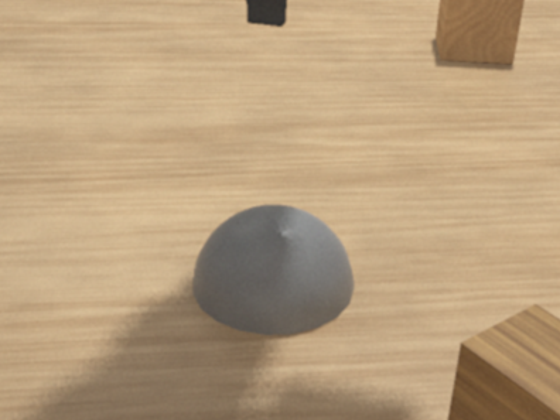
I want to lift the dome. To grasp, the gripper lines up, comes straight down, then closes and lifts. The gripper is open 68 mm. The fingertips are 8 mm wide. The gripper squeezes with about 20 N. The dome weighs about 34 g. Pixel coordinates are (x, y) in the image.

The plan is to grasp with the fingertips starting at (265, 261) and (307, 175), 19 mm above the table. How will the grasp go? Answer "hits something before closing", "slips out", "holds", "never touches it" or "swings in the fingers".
hits something before closing
